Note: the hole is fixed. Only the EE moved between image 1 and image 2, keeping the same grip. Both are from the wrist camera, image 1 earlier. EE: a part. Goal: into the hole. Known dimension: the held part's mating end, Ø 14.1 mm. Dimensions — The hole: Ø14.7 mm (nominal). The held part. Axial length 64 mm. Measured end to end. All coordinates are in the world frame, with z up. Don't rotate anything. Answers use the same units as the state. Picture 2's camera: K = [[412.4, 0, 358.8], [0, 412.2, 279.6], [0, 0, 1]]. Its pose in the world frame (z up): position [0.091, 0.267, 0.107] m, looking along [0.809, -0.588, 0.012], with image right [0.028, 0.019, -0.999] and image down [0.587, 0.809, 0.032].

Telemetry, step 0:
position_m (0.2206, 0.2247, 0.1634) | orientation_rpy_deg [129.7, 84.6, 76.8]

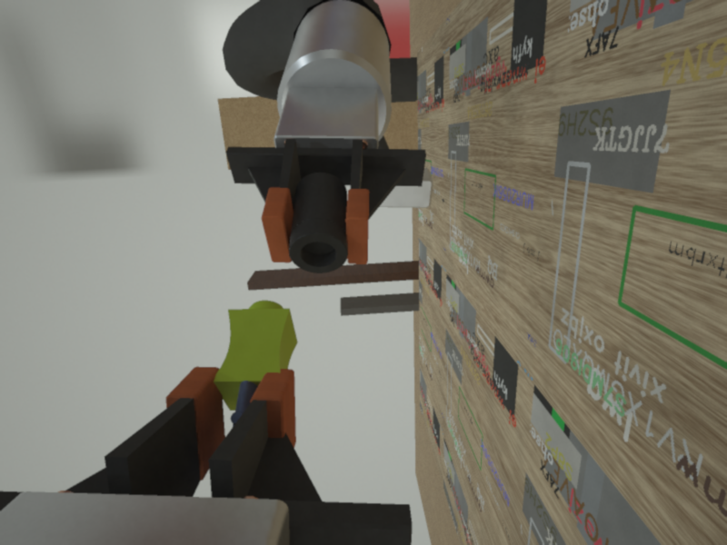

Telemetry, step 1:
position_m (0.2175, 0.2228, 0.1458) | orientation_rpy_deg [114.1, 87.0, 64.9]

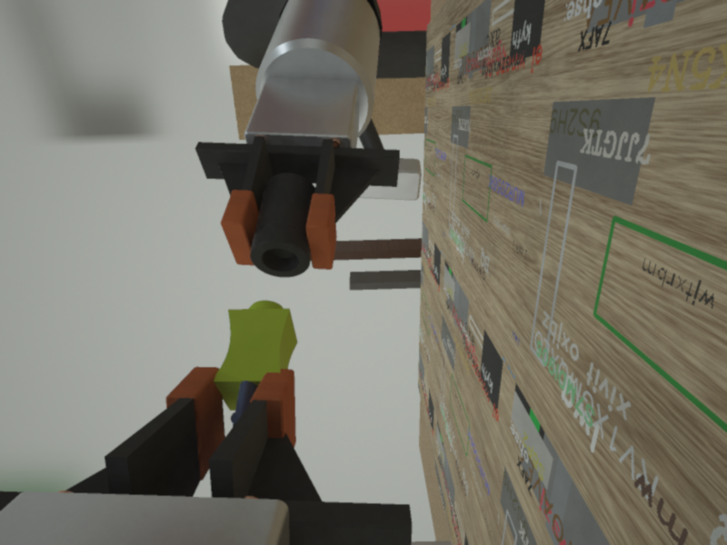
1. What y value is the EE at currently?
0.2228 m
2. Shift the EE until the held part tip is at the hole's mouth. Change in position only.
(0.0000, -0.0229, -0.0025)
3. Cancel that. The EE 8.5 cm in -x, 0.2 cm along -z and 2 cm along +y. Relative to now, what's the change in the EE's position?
(-0.0850, 0.0200, -0.0020)
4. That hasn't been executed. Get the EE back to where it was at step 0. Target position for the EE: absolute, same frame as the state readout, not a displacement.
(0.2206, 0.2247, 0.1634)
